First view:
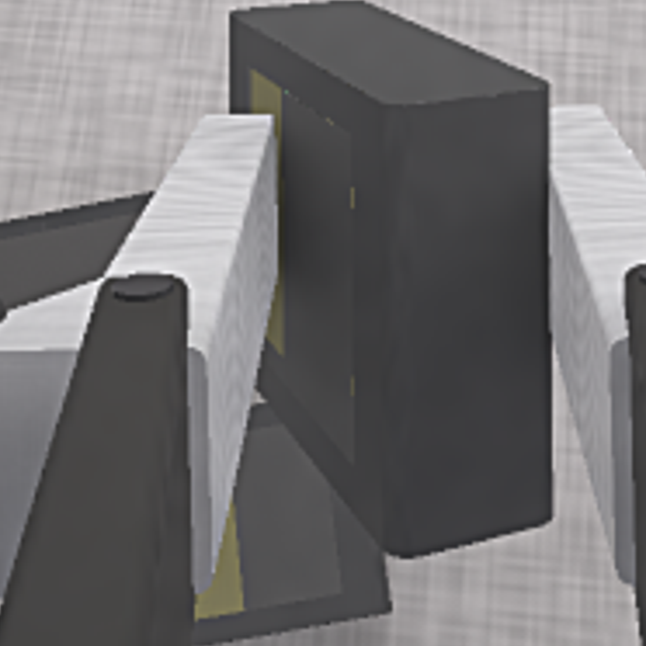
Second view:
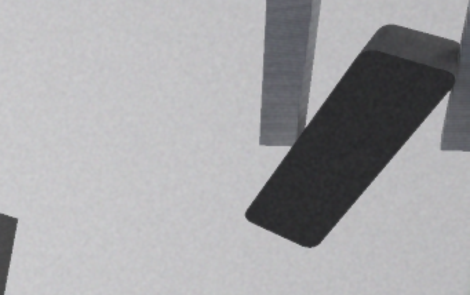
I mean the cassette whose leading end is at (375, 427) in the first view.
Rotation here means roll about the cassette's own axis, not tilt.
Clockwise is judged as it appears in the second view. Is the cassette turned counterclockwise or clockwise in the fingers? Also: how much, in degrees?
clockwise, 24°

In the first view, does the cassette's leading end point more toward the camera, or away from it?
away
